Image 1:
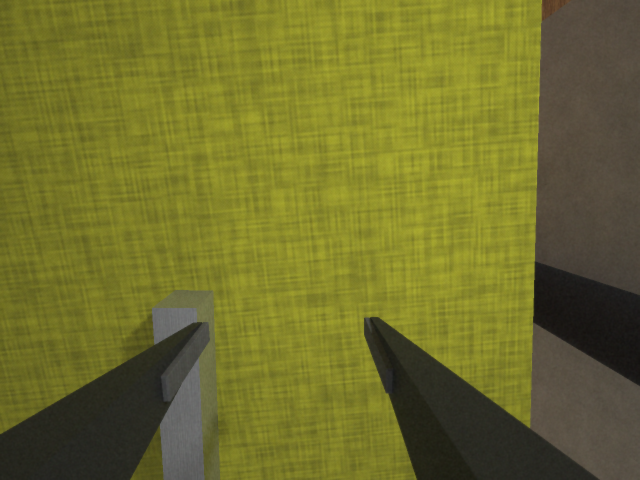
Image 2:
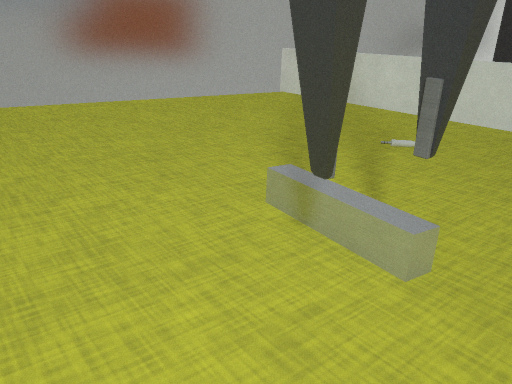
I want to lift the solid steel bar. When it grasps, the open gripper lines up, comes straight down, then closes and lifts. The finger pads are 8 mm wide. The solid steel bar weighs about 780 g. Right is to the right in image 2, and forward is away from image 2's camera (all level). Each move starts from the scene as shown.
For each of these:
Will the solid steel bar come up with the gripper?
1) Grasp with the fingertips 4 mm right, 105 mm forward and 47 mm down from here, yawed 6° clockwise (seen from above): No.
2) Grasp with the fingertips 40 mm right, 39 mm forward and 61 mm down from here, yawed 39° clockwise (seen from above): No.
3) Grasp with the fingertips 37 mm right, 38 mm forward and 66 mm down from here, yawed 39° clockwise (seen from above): No.
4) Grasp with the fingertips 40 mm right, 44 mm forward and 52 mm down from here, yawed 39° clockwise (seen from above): No.
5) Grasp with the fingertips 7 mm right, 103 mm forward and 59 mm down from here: Yes.
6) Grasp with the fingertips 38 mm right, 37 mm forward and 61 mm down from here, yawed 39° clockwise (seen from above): No.
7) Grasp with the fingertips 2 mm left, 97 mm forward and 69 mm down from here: Yes.
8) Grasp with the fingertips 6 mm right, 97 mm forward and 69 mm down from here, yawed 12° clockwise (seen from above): Yes.
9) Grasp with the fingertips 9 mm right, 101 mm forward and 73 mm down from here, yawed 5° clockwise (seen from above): Yes.
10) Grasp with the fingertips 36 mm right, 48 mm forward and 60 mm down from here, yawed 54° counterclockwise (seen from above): No.
